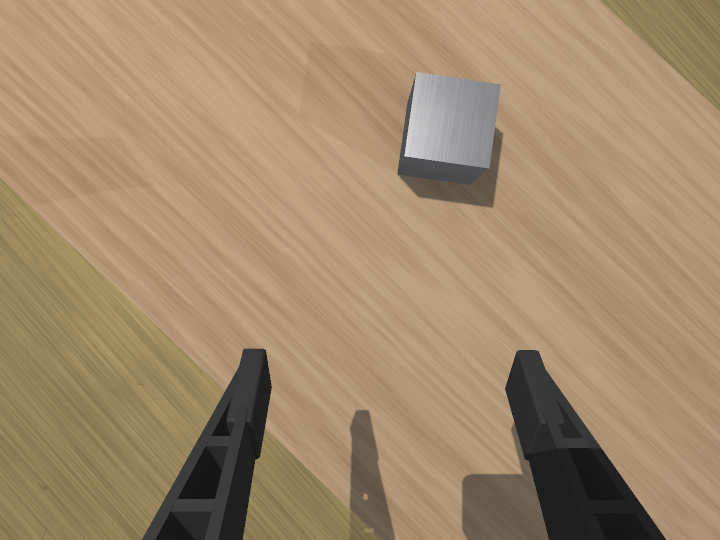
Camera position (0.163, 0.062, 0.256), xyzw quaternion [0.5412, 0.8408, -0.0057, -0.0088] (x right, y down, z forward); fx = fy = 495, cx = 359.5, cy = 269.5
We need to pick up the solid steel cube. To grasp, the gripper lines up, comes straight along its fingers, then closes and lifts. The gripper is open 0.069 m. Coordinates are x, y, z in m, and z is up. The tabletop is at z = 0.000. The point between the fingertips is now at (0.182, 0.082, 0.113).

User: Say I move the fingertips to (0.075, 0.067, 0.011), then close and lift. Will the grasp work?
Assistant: Yes.

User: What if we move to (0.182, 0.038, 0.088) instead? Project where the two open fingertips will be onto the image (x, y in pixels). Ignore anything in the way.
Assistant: (163, 300) and (368, 302)

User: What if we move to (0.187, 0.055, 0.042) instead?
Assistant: (236, 322) and (397, 323)
